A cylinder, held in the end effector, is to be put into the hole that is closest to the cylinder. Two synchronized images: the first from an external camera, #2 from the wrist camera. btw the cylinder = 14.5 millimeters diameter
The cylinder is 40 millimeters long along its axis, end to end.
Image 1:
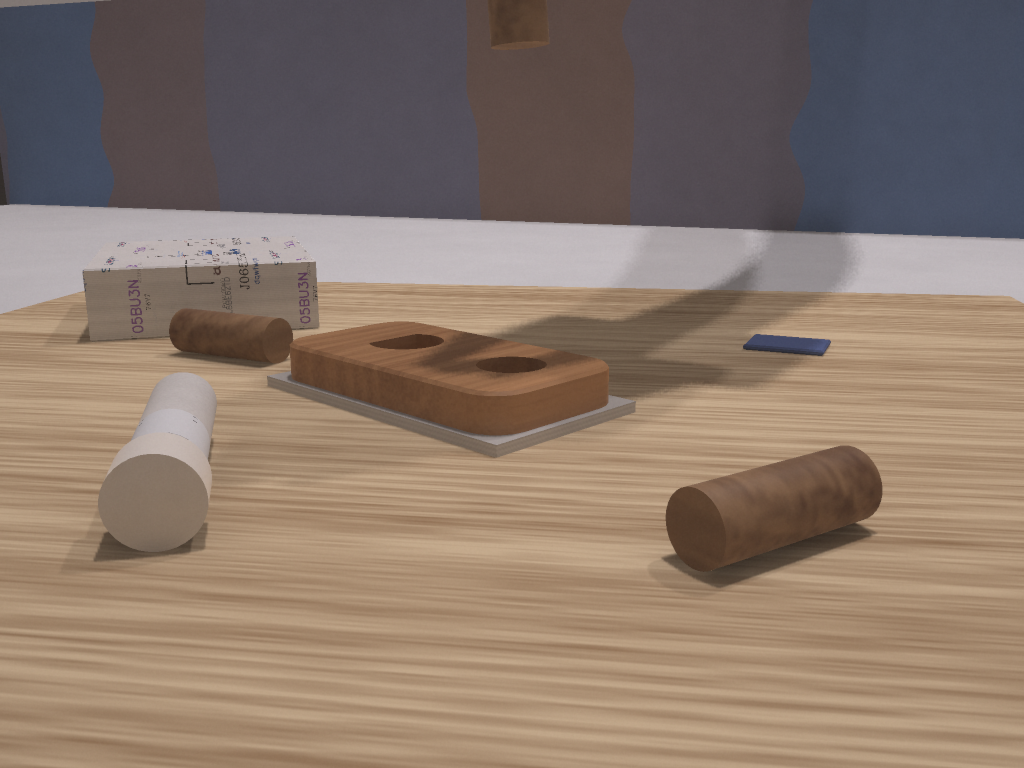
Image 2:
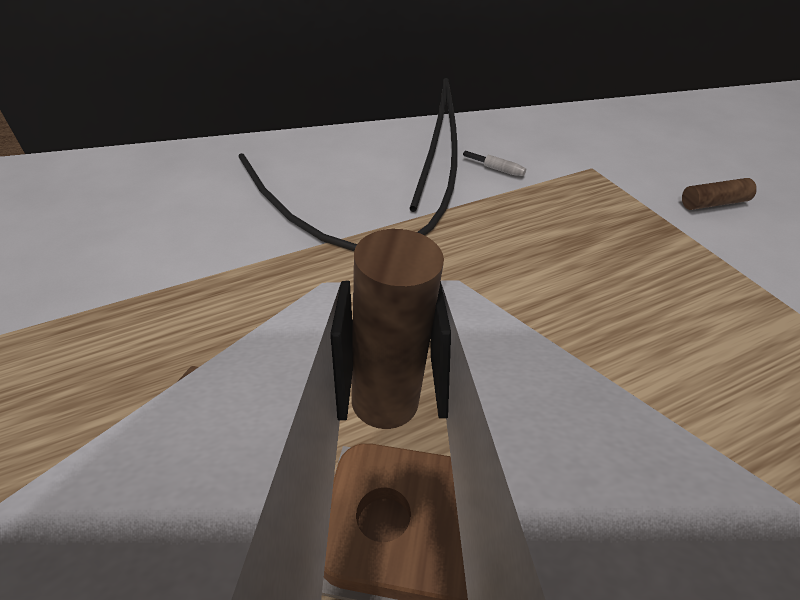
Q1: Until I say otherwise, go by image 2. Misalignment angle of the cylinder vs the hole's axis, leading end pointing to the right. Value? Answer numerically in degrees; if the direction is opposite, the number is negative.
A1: -5
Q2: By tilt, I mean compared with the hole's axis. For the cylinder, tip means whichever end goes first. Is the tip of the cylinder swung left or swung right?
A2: It's swung left.
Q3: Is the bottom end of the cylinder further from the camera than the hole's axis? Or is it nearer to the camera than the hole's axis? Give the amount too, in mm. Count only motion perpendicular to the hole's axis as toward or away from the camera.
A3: nearer, 8.8 mm
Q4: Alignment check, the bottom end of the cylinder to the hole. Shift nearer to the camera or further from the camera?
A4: further
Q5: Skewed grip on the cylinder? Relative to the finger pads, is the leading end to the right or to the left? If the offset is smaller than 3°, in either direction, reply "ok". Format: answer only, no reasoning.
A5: left
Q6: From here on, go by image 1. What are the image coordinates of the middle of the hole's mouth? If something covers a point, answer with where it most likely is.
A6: (511, 364)
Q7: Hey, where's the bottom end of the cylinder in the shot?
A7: (520, 45)
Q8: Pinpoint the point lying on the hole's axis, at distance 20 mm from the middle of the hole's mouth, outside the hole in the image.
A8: (511, 287)
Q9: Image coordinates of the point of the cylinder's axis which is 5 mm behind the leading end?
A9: (518, 24)
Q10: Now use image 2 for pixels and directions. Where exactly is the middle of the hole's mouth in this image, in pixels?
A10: (383, 513)
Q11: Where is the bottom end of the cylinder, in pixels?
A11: (385, 399)
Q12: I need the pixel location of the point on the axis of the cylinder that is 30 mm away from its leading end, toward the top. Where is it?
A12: (394, 298)
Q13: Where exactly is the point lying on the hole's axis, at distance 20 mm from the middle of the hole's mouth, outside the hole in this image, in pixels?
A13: (381, 486)
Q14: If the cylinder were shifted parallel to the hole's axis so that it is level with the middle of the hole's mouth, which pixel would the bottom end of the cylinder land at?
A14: (391, 540)
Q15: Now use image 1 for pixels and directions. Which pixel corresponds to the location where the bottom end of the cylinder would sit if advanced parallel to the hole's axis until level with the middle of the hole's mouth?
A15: (520, 356)
